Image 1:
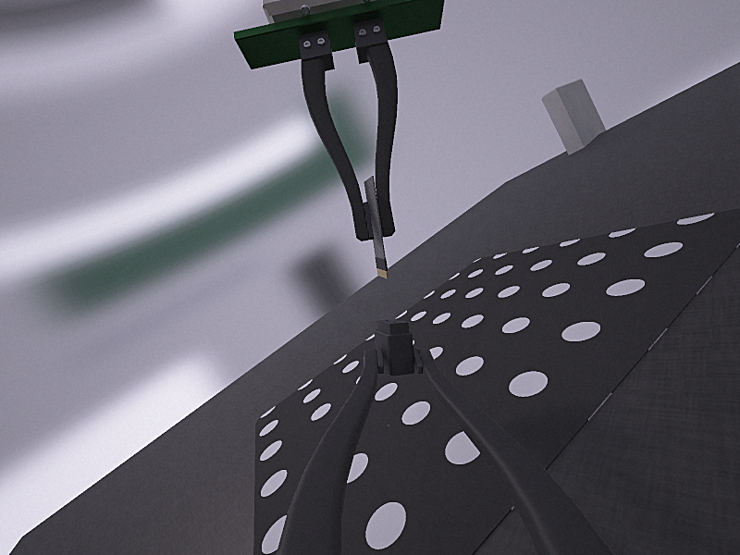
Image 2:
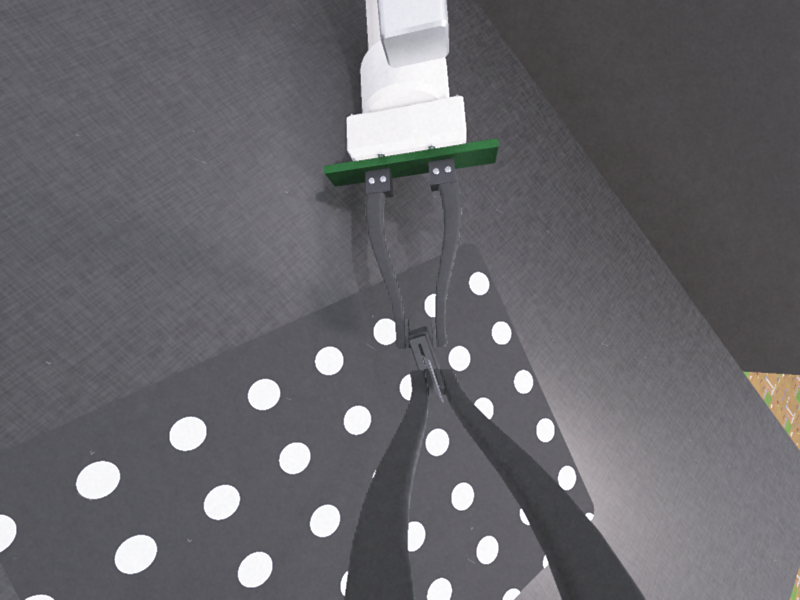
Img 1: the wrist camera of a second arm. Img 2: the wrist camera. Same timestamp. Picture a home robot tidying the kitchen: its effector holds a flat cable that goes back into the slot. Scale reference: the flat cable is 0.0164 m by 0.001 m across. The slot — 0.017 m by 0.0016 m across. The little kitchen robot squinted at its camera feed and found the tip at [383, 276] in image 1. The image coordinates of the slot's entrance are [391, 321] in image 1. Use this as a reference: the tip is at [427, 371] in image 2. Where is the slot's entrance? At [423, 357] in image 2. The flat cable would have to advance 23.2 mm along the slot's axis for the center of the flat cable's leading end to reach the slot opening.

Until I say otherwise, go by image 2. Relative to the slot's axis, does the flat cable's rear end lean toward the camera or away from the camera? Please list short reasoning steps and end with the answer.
Tip at [427, 371]
30 mm back along its center line: [432, 376]
If it were straight, that would be at [426, 392]
The difference has a component of 15.5 px toward the camera
At about 2.21 px/mm, that's 15.5 / 2.21 = 7.0 mm
Its rear end leans asin(7.0 / 30) = 13° that way, so its tip points away from the camera
Answer: Toward

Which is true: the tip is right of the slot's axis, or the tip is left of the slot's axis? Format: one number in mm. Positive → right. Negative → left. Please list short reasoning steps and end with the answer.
Tip at [427, 371], slot at [423, 357]
Gap along the axis ≈ 23.2 mm
Pushed straight in, it lands at [428, 358]
Its miss has a component of 4.8 px right
Scale that way ≈ 1.69 px/mm
Offset = 4.8 / 1.69 = 2.8 mm
Answer: 2.8

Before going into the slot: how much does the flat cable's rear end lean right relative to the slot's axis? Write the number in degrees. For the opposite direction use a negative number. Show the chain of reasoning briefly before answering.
Tip at [427, 371]
30 mm back along its center line: [432, 376]
If it were straight, that would be at [426, 392]
The difference has a component of 4.1 px right
At about 2.29 px/mm, that's 4.1 / 2.29 = 1.8 mm
Its rear end leans asin(1.8 / 30) = 3° that way, so its tip points left
Answer: 3

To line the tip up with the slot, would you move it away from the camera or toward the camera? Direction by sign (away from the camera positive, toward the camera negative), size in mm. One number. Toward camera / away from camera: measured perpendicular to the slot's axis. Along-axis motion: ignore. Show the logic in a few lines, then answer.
Image 2: tip at [427, 371], slot at [423, 357]
Image 1: tip at [383, 276], slot at [391, 321]
Let g be the gap along the axis, d the offset away from image 2's camera, and s the offset to the right in image 2
s ≈ 2.8 mm
In image 2 it looks 6.7 mm out along the axis: 0.27 g + 0.96 d - 0.02 s = 6.7
In image 1 it looks 23.2 mm out along the axis: 1.0 g + 0.08 d + 0.01 s = 23.2
Solving: g = 23.1 mm, d = 0.5 mm
Answer: -0.5

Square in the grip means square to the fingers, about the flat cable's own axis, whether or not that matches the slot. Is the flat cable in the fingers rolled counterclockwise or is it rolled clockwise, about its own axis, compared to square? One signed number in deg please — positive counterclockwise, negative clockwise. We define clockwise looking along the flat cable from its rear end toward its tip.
16
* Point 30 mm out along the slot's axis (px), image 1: [387, 263]
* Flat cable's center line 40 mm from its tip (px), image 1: [371, 199]
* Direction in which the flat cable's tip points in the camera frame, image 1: [0.15, 0.98, 0.16]
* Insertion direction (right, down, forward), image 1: [0.06, 1.00, -0.07]
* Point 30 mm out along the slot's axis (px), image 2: [422, 373]
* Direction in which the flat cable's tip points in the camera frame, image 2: [0.03, 0.14, 0.99]
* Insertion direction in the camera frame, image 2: [0.11, -0.09, 0.99]
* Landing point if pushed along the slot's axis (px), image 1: [385, 321]

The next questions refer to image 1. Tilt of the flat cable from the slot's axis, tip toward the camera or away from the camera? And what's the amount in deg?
Away, 13°

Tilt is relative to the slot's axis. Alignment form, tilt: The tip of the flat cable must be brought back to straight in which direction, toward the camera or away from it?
The tip must be brought back 13° toward the camera.
